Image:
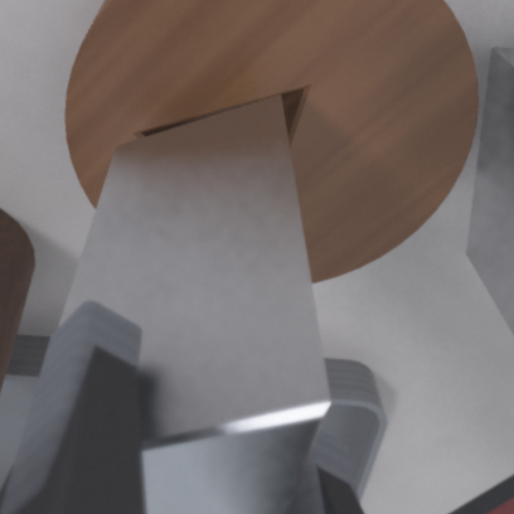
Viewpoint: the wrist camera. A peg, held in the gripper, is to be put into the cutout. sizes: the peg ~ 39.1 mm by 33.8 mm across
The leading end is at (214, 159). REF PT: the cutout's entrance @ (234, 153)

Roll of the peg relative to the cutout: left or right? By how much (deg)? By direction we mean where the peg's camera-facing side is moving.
4 deg left
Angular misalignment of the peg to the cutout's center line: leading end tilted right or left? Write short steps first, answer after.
Leading end at (214, 159)
50 mm back along its center line: (206, 343)
If it were straight, that would be at (219, 337)
The difference has a component of 14.0 px left
At about 6.55 px/mm, that's 14.0 / 6.55 = 2.1 mm
Its back end leans asin(2.1 / 50) = 2° that way, so its leading end points right
Answer: right
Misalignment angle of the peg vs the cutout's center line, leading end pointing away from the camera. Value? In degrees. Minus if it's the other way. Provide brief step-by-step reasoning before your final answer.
Leading end at (214, 159)
50 mm back along its center line: (206, 343)
If it were straight, that would be at (219, 337)
The difference has a component of 6.0 px farther from the camera
At about 4.75 px/mm, that's 6.0 / 4.75 = 1.3 mm
Its back end leans asin(1.3 / 50) = 1° that way, so its leading end points closer to the camera
Answer: -1
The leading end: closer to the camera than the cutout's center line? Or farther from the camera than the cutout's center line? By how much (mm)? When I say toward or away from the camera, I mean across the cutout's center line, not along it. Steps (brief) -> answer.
Leading end at (214, 159), cutout at (234, 153)
Gap along the axis ≈ 11.1 mm
Pushed straight in, it lands at (213, 135)
Its miss has a component of 19.5 px closer to the camera
Scale that way ≈ 3.48 px/mm
Offset = 19.5 / 3.48 = 5.6 mm
Answer: 5.6 mm closer
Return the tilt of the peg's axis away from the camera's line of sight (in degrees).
34
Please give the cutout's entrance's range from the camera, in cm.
14.9 cm
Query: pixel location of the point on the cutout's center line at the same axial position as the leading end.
(236, 178)
